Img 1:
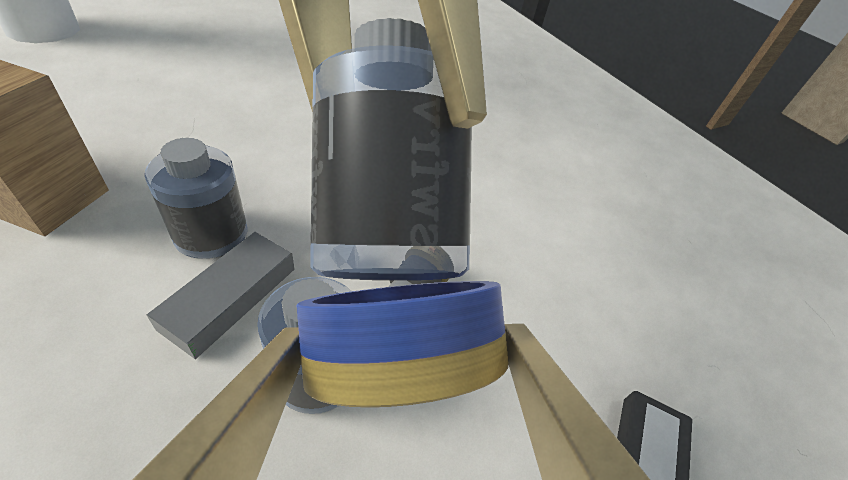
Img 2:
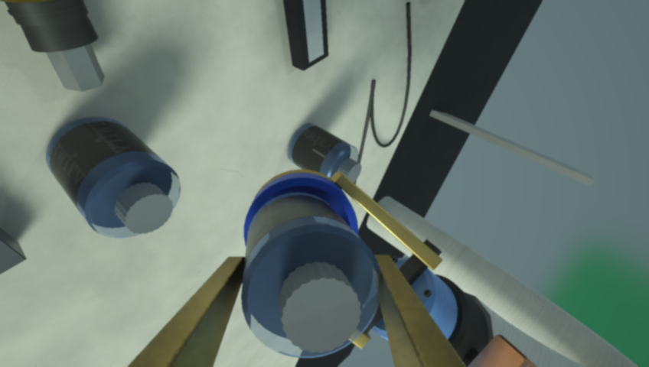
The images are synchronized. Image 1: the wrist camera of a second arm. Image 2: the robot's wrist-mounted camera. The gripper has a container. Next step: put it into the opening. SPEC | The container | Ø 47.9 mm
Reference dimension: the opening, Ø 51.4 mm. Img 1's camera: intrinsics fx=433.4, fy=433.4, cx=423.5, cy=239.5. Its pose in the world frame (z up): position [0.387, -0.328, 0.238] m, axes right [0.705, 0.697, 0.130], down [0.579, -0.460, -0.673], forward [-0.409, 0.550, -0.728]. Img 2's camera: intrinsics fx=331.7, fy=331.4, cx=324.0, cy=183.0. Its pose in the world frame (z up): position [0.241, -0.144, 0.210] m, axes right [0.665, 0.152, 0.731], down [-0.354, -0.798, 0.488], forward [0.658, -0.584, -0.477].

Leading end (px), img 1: (390, 273)
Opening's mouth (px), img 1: (399, 291)
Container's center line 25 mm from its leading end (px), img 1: (392, 191)
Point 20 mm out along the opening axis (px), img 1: (393, 225)
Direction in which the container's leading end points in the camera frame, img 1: [-0.02, 1.00, 0.01]
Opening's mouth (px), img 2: (301, 233)
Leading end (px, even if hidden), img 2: (295, 238)
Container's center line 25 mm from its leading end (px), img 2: (302, 256)
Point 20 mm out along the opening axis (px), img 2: (302, 248)
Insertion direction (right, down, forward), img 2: [-0.09, -0.21, 0.97]
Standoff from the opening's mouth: 6 mm
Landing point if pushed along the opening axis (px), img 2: (295, 234)
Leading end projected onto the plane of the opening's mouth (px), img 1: (392, 291)
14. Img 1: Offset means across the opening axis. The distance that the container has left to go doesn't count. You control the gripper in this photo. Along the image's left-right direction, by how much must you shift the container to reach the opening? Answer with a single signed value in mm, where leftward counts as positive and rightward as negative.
-2 mm
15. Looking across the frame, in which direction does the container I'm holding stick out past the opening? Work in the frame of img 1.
To the left.
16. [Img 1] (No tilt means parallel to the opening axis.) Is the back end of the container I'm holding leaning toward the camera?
Yes.
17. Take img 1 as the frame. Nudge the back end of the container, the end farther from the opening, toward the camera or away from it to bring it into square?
Away from it
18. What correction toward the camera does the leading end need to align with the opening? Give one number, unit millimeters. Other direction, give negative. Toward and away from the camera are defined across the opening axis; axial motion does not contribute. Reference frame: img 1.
2
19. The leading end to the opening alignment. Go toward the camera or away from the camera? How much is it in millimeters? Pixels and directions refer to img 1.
2 mm toward
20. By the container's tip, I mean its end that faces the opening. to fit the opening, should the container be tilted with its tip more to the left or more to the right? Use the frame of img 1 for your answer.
right
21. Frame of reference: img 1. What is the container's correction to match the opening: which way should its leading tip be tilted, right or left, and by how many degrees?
Right, 6.1 degrees
